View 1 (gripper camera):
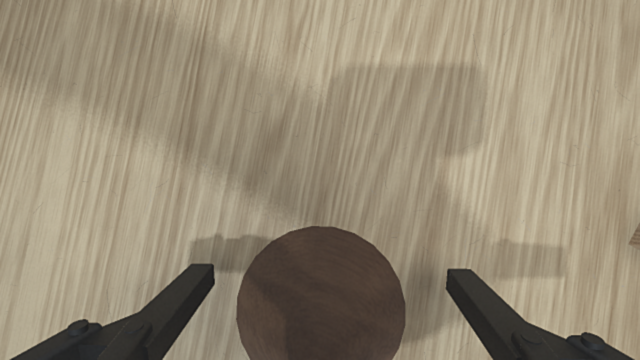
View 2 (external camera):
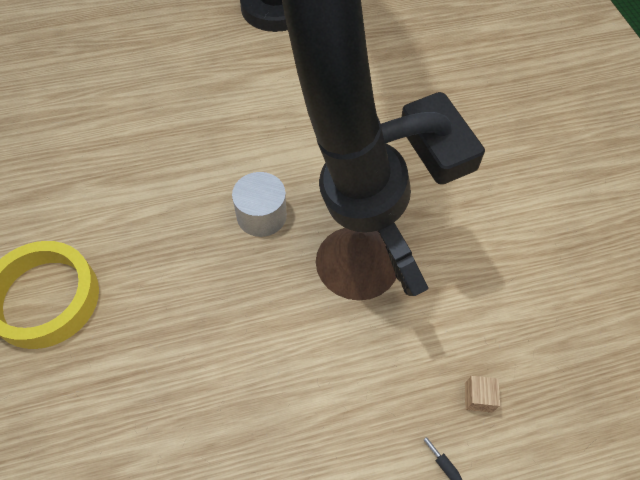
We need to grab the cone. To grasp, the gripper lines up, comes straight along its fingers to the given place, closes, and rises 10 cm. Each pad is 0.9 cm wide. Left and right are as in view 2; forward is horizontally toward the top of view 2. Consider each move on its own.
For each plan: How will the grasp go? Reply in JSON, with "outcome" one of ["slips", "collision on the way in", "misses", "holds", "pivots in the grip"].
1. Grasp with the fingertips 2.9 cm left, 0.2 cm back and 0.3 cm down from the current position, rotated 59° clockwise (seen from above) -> {"outcome": "slips"}
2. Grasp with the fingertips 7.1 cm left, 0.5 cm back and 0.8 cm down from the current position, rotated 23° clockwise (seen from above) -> {"outcome": "misses"}
